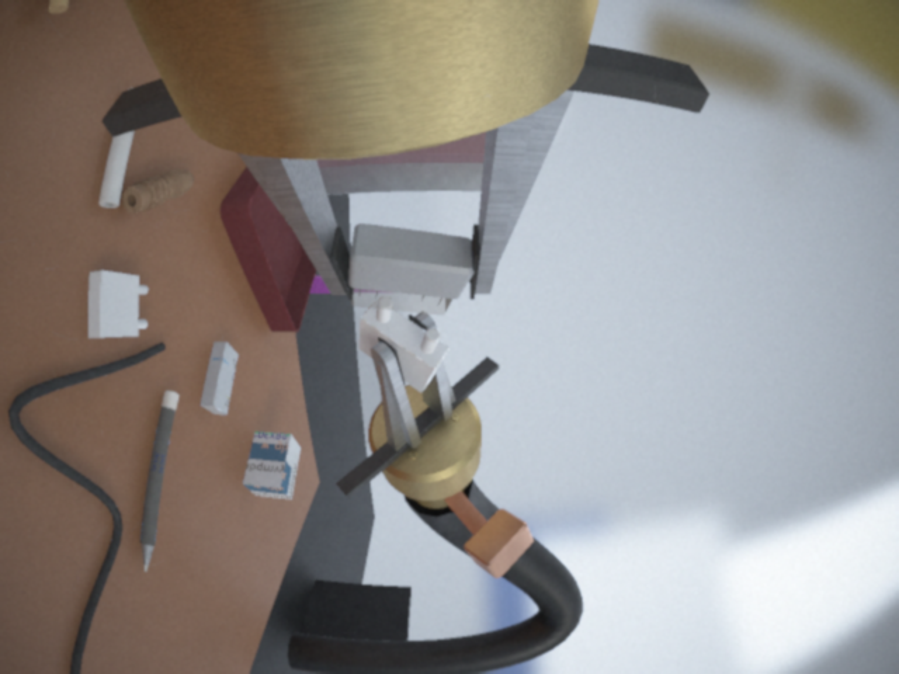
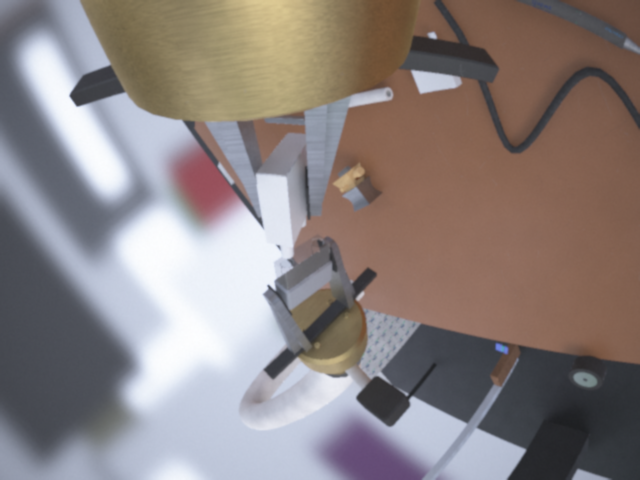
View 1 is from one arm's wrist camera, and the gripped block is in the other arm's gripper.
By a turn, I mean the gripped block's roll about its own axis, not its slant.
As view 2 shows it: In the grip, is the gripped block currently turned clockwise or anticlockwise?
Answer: clockwise
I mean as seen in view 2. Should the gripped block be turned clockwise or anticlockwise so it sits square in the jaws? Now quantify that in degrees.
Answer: anticlockwise, 14.5°
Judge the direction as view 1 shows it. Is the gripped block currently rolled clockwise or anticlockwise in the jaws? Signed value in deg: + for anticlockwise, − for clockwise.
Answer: 14.5
